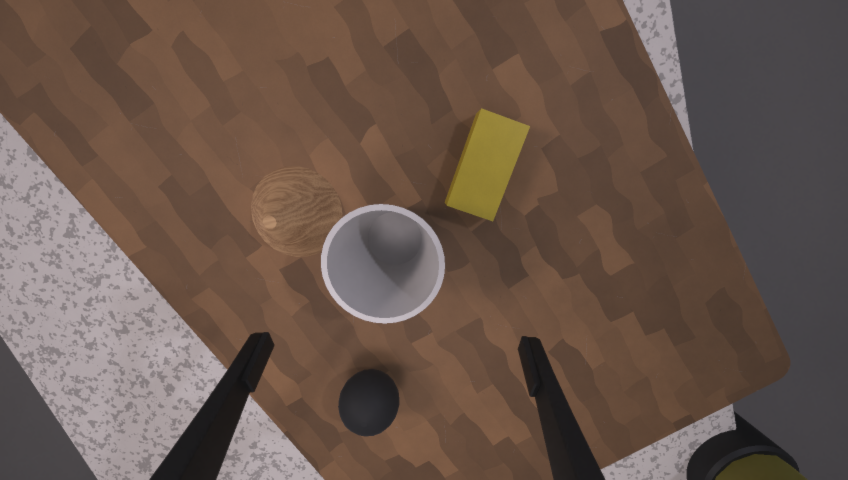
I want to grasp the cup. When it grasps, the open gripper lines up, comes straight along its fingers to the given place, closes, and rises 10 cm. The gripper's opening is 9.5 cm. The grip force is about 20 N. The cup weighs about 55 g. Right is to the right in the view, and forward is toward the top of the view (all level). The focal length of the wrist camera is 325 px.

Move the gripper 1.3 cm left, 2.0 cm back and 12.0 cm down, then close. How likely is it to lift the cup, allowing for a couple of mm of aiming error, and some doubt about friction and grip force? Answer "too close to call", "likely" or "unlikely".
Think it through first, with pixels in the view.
Open fingertips: [330, 282] and [455, 284]
Their height above the table: 3.3 cm
Way in: clear.
The fingers overlap it by 1.9 cm from their tips.
They only catch its edge, so the first finger pushes it aside.
Answer: unlikely

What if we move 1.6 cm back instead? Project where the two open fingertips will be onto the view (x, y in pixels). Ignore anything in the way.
[275, 374] and [515, 378]

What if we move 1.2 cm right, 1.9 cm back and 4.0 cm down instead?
[333, 333] and [517, 336]

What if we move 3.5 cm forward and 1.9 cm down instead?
[284, 238] and [511, 241]

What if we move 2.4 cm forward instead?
[266, 279] and [523, 283]
